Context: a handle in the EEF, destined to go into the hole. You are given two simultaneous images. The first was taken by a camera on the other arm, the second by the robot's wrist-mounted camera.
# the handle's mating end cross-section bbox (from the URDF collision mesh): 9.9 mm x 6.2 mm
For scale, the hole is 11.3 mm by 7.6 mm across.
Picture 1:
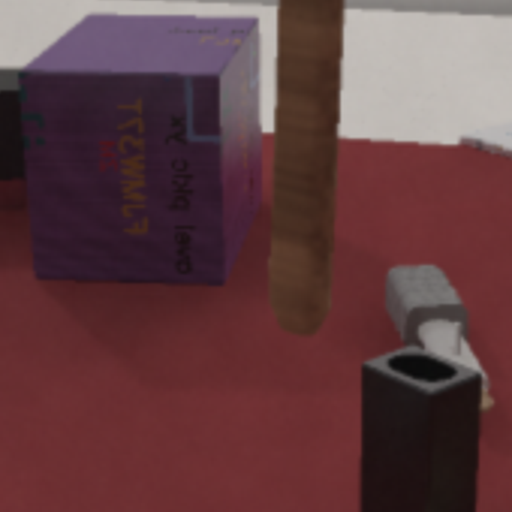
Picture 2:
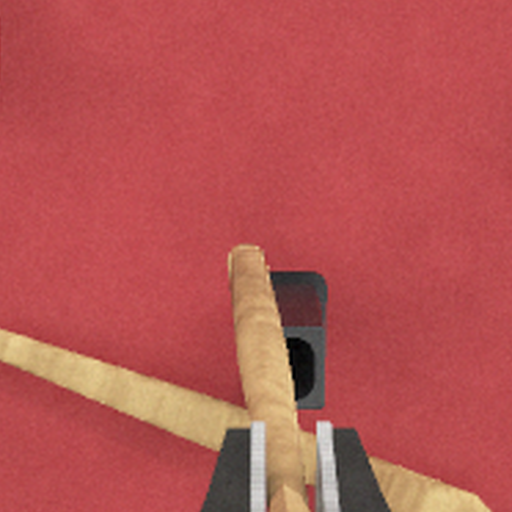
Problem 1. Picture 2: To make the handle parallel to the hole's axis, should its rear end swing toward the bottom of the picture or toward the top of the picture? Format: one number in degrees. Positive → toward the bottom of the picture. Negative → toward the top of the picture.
-1
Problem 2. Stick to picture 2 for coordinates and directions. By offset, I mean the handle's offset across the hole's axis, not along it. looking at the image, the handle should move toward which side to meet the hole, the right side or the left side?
the right side
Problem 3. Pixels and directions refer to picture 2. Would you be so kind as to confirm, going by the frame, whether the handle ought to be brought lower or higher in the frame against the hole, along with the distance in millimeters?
Lower, 18.2 mm
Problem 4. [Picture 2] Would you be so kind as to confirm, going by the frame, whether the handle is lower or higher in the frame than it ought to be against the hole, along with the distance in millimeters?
Higher, 18.2 mm
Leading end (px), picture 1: (298, 329)
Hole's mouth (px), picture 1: (421, 367)
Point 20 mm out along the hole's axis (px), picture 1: (425, 235)
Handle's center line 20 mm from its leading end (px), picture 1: (303, 199)
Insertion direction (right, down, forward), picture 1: [0.00, 0.91, 0.41]
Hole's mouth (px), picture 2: (292, 369)
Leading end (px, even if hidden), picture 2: (247, 267)
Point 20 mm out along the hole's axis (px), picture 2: (296, 403)
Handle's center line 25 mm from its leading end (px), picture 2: (253, 303)
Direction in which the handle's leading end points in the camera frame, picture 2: [-0.04, -0.29, 0.96]
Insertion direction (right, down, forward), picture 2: [0.00, -0.28, 0.96]
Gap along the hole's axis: 2.5 mm
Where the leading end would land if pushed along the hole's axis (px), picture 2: (247, 264)
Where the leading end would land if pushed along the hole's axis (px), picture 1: (298, 345)
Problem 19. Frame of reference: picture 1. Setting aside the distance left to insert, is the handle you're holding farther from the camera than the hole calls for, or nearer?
Farther
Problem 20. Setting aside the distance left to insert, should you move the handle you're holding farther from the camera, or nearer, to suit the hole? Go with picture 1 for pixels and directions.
Nearer
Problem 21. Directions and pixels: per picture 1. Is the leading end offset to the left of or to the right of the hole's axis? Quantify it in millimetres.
18.1 mm left
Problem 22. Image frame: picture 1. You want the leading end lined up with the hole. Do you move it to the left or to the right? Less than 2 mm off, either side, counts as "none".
Right
